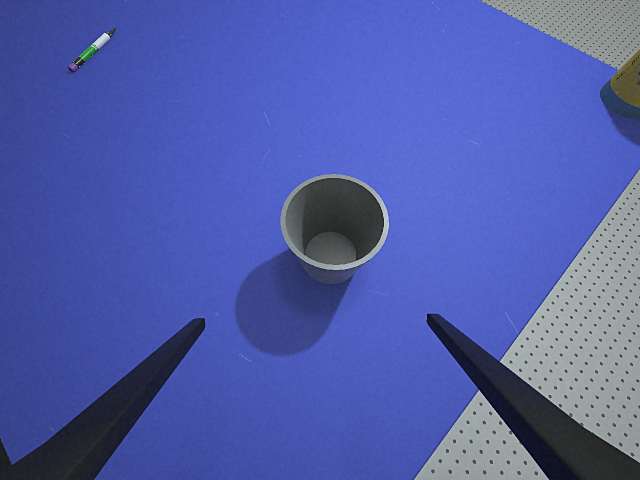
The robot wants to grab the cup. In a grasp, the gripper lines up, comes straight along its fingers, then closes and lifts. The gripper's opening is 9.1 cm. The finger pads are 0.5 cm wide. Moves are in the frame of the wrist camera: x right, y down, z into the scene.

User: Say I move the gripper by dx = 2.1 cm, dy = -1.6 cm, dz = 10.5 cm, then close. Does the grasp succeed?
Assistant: No
